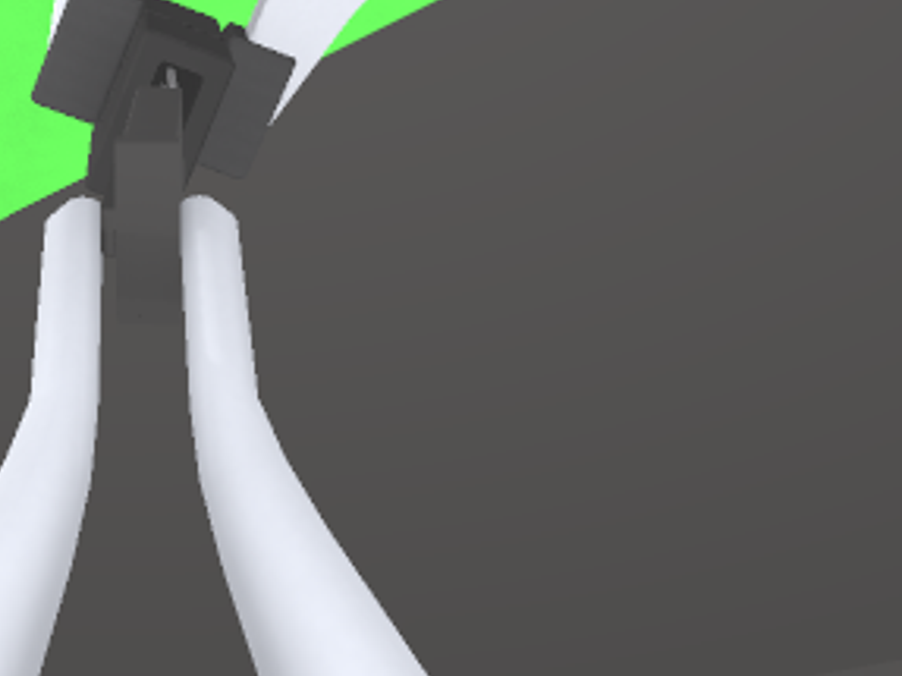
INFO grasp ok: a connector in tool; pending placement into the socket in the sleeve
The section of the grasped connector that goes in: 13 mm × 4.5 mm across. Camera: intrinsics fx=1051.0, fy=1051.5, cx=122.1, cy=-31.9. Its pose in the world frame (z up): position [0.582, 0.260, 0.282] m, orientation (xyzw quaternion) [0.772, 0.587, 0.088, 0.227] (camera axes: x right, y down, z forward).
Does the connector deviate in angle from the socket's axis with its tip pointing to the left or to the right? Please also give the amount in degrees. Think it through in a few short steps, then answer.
Tip at [160, 151]
20 mm back along its center line: [149, 225]
If it were straight, that would be at [166, 231]
The difference has a component of 16.2 px to the left
At about 12.63 px/mm, that's 16.2 / 12.63 = 1.3 mm
Its rear end leans asin(1.3 / 20) = 4° that way, so its tip points to the right
Final answer: 4° right

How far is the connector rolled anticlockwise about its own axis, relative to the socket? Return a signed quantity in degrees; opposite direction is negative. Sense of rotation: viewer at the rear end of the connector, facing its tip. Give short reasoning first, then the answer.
Across its tip, its midline runs from [137, 150] to [183, 151]
Matched to the socket, that would run from [138, 142] to [181, 159]
So it's rolled about 22° anticlockwise
Final answer: 22

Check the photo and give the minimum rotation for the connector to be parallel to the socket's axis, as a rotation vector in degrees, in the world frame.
[-3, 2, -1]

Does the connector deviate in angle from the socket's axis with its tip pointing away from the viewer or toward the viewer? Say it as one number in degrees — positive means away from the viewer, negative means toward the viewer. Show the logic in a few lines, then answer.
Tip at [160, 151]
20 mm back along its center line: [149, 225]
If it were straight, that would be at [166, 231]
The difference has a component of 7.4 px toward the viewer
At about 12.05 px/mm, that's 7.4 / 12.05 = 0.6 mm
Its rear end leans asin(0.6 / 20) = 2° that way, so its tip points away from the viewer
Final answer: 2

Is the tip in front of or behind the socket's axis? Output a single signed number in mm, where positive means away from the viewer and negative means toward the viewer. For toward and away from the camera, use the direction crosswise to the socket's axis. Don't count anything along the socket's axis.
0.1

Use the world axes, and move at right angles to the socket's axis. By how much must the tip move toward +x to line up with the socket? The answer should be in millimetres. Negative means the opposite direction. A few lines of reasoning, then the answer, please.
Move to the right ≈ 0.1 mm, along [0.22, 0.97, -0.14]
Move away from the viewer ≈ -0.1 mm, along [0.94, -0.17, 0.31]
x: 0.1 × 0.22 + -0.1 × 0.94 = -0.1 mm
Final answer: -0.1

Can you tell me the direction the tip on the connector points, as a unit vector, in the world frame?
[0.32, -0.15, -0.94]

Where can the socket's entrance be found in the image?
[159, 126]

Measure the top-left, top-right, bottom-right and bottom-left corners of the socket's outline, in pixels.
[160, 59], [205, 76], [158, 192], [114, 175]

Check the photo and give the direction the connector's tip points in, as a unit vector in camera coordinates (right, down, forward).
[0.08, -0.12, 0.99]

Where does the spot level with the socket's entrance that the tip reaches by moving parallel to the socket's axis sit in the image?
[158, 127]

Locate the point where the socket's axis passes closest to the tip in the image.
[161, 149]
